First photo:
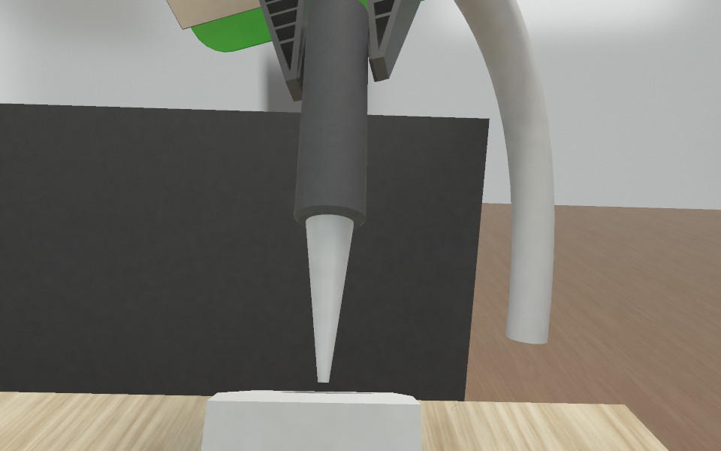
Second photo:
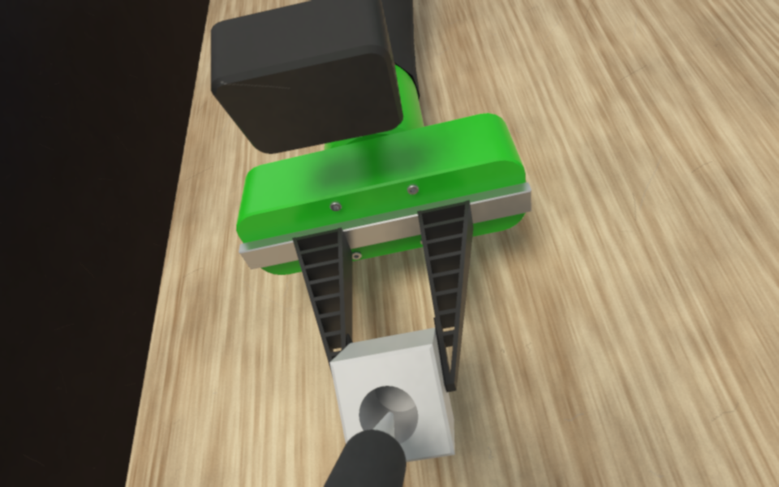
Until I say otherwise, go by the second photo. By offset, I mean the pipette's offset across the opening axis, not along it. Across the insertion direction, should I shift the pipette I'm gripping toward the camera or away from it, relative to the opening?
I should shift it away from the camera.
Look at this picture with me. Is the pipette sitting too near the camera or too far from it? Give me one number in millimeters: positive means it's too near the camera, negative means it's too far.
+1 mm
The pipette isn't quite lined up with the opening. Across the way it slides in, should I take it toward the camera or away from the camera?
away
